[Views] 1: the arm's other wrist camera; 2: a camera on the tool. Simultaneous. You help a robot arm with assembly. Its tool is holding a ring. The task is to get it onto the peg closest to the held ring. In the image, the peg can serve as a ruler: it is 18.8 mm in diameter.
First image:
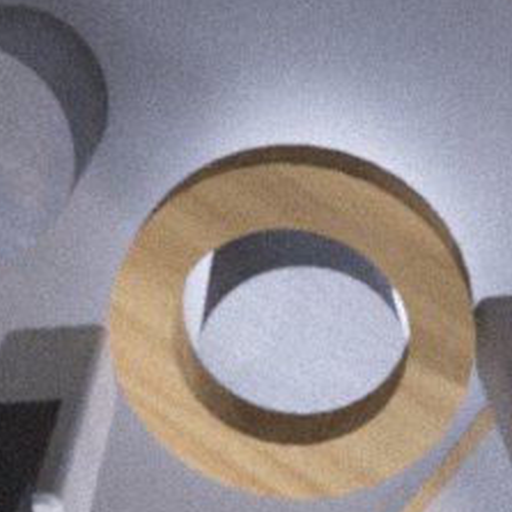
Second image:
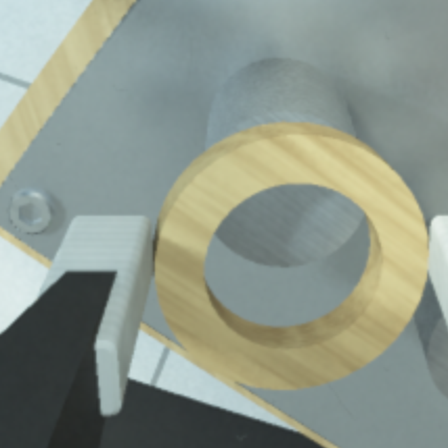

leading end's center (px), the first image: [296, 312]
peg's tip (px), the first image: [302, 369]
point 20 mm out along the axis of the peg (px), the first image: [307, 473]
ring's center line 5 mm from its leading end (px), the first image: [289, 337]
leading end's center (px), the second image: [286, 249]
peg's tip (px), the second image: [284, 191]
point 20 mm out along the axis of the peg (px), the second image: [290, 271]
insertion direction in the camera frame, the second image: [-0.01, -0.40, 0.92]
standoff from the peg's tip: 2 mm
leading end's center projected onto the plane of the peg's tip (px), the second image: [285, 241]
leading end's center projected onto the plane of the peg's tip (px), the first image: [295, 303]

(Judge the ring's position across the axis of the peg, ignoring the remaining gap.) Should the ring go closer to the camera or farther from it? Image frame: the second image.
Closer

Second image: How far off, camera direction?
6 mm too far from the camera.

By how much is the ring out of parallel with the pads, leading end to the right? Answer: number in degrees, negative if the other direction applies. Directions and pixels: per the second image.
-8

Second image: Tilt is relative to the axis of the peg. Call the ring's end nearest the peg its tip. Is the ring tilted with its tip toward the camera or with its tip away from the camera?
It's tilted 3° with its tip away from the camera.

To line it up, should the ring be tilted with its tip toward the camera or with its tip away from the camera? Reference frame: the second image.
Tilt it 3° with its tip toward the camera.

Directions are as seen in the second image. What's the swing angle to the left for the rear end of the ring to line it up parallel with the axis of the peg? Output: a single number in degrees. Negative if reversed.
7
